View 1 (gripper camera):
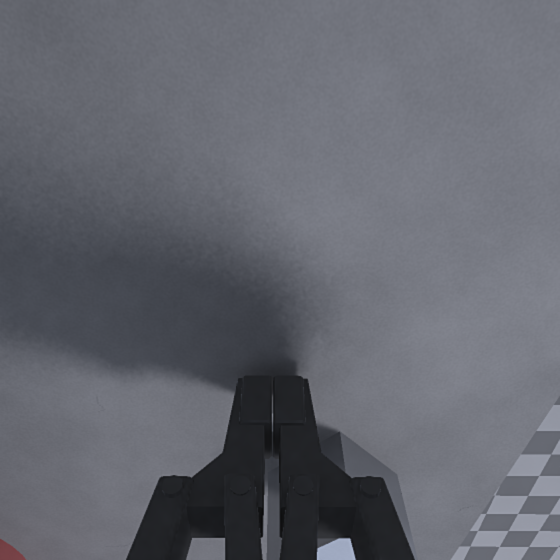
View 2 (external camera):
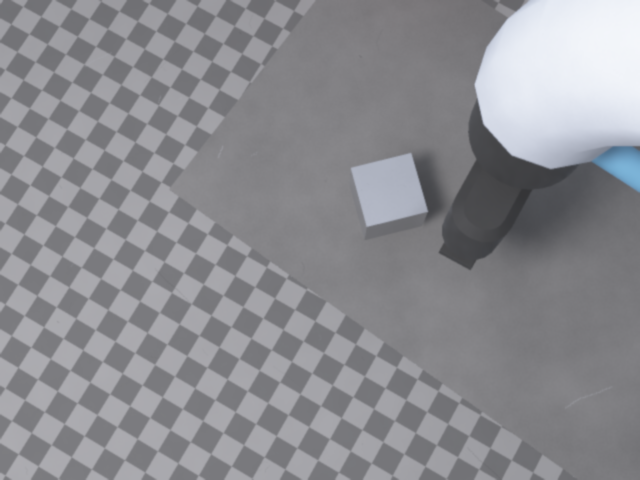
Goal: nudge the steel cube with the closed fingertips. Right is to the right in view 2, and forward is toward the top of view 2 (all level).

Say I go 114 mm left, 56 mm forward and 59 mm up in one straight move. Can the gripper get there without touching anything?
No
